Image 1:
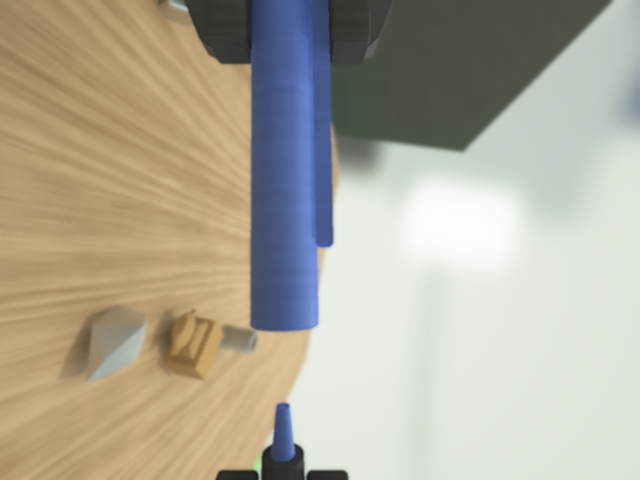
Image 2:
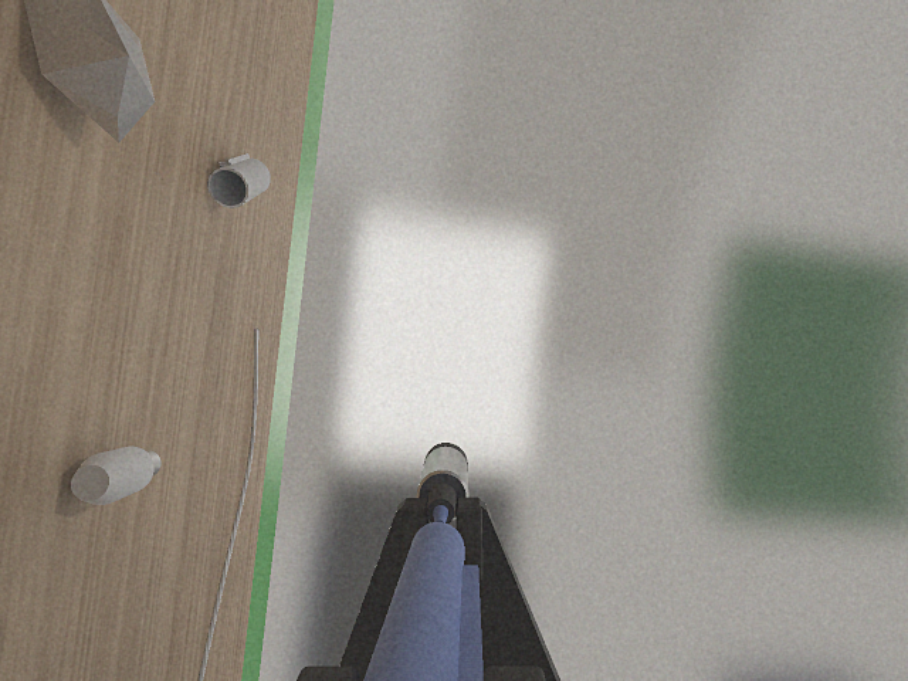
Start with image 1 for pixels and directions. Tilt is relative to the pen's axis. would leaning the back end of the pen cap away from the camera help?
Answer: no
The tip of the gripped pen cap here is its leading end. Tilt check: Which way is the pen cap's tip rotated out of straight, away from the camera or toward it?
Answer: The tip is rotated 6° toward the camera.
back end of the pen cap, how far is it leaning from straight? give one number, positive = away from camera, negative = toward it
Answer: +6°
